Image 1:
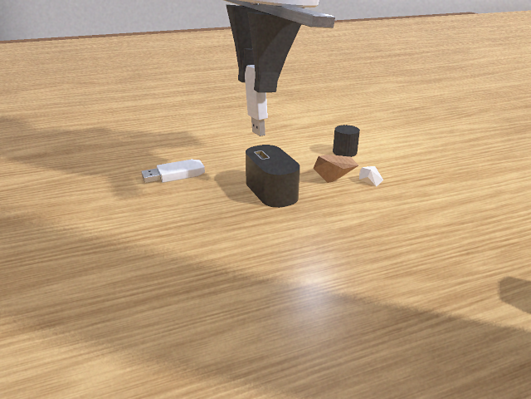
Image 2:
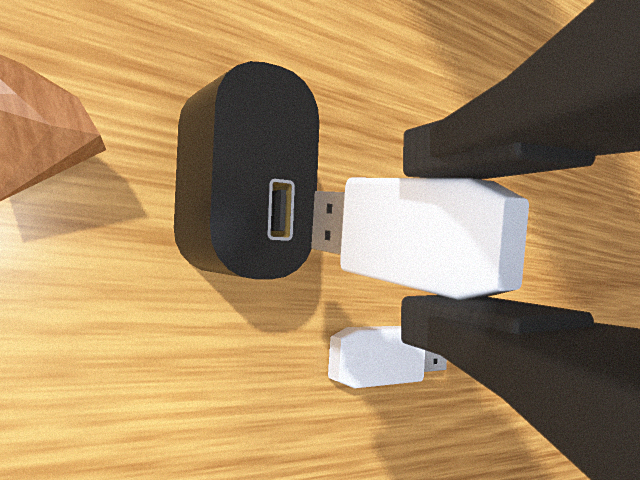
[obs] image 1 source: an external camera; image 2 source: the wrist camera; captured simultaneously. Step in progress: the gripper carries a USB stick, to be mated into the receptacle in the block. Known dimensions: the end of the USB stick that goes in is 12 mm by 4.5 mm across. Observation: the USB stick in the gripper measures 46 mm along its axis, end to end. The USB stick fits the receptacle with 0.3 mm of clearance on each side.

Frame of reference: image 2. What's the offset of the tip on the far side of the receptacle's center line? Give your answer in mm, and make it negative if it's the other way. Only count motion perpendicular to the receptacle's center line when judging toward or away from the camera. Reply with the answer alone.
+1
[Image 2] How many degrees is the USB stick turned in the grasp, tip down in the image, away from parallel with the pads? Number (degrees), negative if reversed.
-5
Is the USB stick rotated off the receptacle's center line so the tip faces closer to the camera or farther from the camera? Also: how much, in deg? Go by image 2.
1 degree closer
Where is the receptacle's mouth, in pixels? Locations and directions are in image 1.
[261, 154]
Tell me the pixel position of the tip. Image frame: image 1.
[258, 133]
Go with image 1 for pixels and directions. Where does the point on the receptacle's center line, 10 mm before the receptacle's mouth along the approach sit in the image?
[261, 141]
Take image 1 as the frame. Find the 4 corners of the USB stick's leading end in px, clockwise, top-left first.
[252, 132], [257, 130], [265, 135], [259, 136]
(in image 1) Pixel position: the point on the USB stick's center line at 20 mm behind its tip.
[256, 105]
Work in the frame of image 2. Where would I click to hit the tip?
[321, 220]
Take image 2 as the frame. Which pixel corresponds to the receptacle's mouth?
[281, 209]
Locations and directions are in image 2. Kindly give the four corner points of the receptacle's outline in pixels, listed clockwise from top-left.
[272, 181], [291, 183], [289, 237], [270, 236]
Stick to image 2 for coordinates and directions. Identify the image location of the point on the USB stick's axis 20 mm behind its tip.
[386, 228]
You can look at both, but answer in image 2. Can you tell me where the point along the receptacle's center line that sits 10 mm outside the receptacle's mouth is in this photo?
[303, 208]
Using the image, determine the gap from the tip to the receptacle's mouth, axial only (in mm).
15
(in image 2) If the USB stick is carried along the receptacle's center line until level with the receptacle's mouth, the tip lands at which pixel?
[285, 221]
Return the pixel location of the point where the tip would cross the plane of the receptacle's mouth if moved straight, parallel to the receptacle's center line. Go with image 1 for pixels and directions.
[258, 153]
